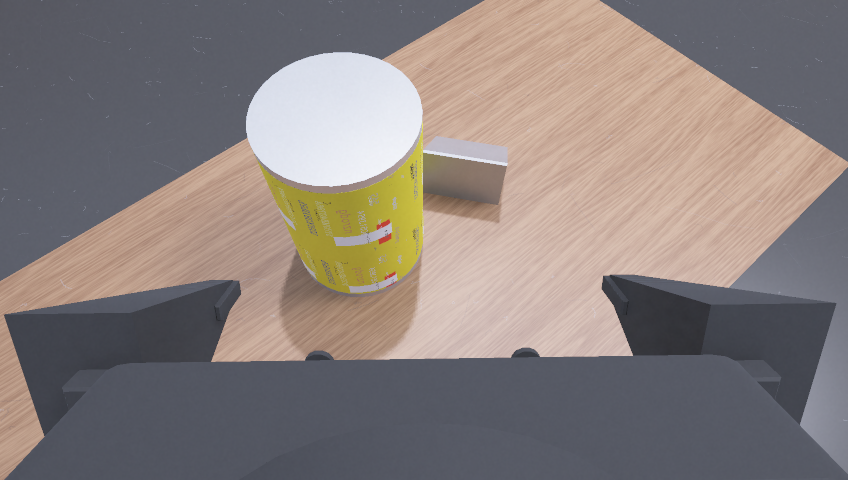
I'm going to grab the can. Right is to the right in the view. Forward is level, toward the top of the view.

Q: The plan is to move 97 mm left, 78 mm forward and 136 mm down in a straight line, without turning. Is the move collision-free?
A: No.
